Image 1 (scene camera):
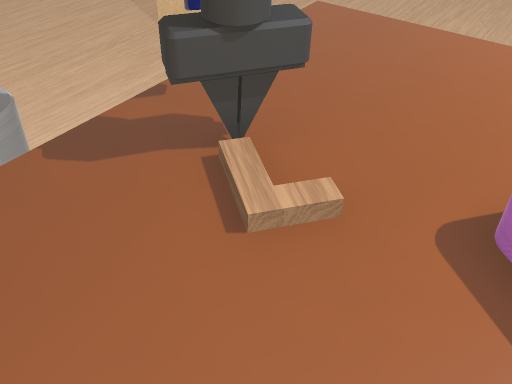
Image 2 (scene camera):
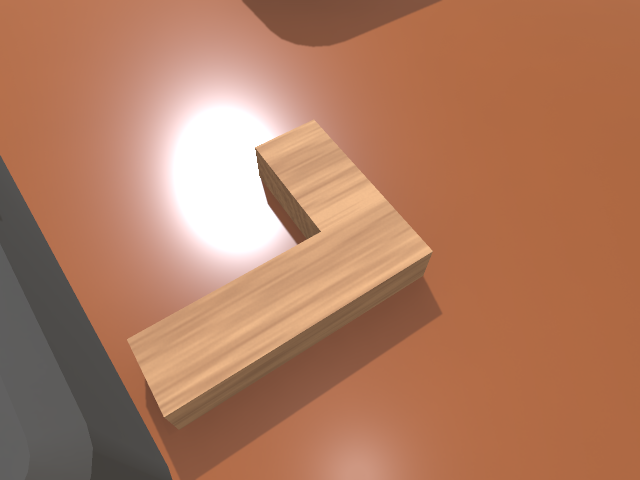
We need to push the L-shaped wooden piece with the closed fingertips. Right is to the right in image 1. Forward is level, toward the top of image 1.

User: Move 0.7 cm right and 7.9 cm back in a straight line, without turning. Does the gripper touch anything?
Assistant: Yes.
